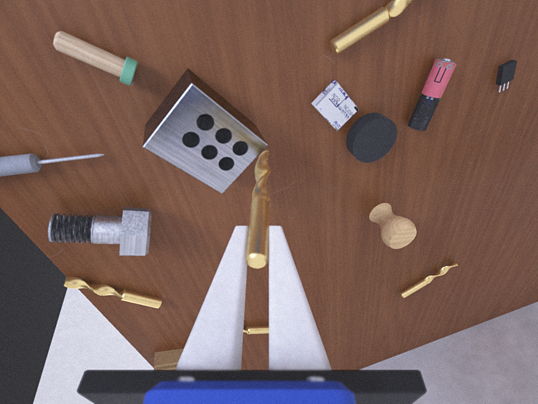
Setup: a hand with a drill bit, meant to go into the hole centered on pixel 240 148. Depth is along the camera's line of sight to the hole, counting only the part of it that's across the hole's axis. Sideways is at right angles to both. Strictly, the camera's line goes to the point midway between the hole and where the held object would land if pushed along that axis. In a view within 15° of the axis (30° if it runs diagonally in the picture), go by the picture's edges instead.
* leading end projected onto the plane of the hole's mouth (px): (262, 152)
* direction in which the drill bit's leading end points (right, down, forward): [0.02, -0.65, 0.76]
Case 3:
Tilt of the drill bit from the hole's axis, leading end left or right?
right
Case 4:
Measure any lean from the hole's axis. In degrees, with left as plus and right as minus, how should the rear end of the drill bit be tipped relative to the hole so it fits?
-17°
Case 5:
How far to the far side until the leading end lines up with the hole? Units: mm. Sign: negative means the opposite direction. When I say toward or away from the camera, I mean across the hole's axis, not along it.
-10
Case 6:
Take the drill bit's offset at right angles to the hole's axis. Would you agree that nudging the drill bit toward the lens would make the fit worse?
No
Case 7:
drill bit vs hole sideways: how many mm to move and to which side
11 mm, left
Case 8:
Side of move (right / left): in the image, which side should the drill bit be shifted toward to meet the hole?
Left
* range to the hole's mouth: 18.6 cm
